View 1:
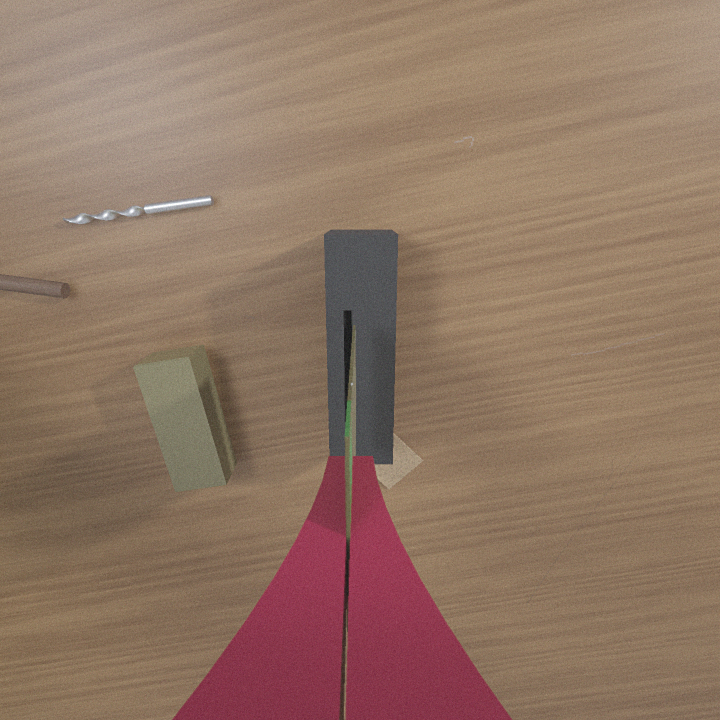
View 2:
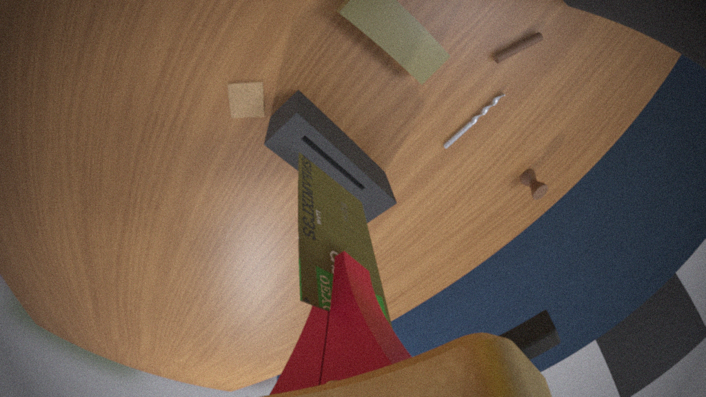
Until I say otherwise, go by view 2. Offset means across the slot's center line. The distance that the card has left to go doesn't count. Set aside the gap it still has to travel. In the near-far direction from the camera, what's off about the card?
It's too far from the camera.
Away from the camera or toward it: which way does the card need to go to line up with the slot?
toward
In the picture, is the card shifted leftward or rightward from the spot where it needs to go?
It's shifted leftward.
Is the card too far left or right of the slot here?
left
